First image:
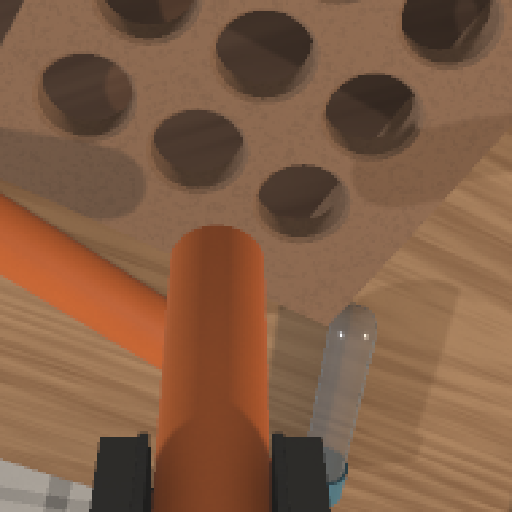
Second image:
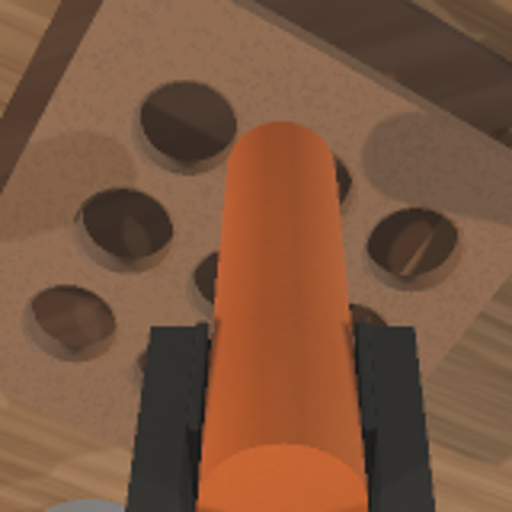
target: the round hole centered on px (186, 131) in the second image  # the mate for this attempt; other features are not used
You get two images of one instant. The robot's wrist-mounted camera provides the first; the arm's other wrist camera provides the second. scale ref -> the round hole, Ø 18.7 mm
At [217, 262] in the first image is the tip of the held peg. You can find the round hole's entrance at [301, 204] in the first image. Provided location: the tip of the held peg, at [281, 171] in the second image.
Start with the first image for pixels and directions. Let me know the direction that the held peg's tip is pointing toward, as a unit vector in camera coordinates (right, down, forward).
[0.01, -0.72, 0.70]

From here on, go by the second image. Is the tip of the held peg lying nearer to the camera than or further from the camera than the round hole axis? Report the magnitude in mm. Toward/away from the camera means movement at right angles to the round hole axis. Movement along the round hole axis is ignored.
Nearer, 3 mm

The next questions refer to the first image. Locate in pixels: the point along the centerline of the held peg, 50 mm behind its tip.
[212, 468]

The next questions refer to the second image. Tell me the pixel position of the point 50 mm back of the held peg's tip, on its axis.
[281, 338]

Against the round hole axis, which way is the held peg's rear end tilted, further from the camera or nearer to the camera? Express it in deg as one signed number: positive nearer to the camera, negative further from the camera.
0

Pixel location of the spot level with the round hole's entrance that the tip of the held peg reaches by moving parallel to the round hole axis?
[281, 127]

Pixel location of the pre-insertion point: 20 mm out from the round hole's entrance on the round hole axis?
[176, 180]

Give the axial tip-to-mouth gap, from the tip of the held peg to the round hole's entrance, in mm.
18 mm

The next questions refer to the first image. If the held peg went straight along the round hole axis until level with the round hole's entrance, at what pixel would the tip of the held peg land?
[217, 206]

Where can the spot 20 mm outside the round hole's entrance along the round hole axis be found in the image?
[308, 266]
